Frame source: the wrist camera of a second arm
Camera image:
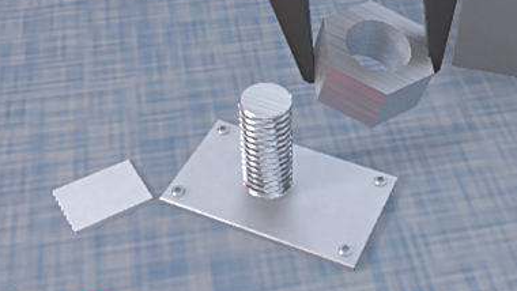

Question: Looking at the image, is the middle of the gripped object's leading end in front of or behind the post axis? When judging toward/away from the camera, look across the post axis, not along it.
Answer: in front

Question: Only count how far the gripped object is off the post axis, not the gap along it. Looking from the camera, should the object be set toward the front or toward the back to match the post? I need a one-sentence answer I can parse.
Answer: It should be set toward the back.

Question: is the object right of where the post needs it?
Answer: yes

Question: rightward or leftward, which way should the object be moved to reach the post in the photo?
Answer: leftward

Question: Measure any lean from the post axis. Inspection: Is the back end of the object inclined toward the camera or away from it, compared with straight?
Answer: The back end is inclined 9° toward the camera.

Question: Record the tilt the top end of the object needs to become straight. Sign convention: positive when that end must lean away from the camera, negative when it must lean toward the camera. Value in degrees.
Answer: 9°

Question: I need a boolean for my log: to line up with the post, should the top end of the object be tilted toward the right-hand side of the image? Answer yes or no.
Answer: no

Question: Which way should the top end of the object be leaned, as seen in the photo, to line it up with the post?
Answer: Left
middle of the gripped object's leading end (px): (363,80)
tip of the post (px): (265,99)
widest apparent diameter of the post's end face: 50 px
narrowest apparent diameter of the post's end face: 34 px
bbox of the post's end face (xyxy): [240, 82, 290, 116]
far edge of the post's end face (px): (266,82)
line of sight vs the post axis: 47 degrees
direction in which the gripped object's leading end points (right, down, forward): [-0.24, 0.60, 0.76]
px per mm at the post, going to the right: 2.8
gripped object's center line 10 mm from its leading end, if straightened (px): (365,55)
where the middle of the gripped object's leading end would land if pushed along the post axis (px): (358,155)
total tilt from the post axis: 15 degrees
